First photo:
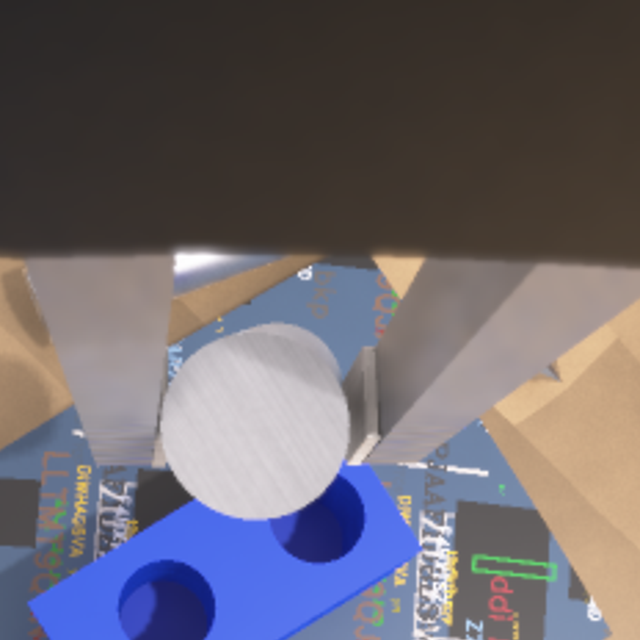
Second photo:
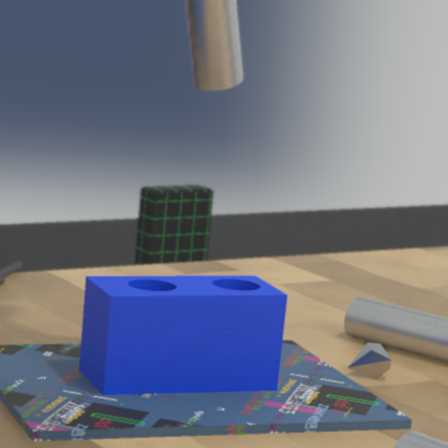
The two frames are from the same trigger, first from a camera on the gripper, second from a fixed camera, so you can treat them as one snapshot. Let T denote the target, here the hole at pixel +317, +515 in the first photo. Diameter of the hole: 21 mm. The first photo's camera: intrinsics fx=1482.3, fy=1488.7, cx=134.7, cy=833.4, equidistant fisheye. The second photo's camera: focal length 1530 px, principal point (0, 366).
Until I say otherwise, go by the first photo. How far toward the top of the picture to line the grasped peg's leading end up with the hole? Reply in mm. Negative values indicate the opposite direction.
-5.5

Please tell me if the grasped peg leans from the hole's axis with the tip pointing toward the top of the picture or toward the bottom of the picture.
Up

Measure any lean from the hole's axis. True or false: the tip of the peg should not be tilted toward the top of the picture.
True

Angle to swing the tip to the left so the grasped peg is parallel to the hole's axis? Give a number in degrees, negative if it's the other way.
8

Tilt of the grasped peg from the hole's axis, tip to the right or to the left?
Right

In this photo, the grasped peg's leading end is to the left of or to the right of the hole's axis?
Left

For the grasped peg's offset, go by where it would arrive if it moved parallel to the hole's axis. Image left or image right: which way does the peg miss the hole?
Image left
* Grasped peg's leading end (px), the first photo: (277, 387)
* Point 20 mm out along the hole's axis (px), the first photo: (329, 498)
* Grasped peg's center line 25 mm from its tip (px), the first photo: (271, 397)
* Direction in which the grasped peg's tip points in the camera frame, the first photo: [0.13, -0.35, 0.93]
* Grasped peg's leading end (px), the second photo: (218, 80)
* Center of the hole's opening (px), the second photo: (236, 284)
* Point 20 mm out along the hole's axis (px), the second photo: (240, 239)
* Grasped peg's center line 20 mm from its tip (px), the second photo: (213, 35)
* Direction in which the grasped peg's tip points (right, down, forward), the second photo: [0.17, 0.84, 0.52]
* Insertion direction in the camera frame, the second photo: [-0.05, 0.96, 0.29]
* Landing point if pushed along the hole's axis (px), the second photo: (199, 277)
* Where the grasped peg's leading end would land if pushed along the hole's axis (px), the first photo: (238, 489)
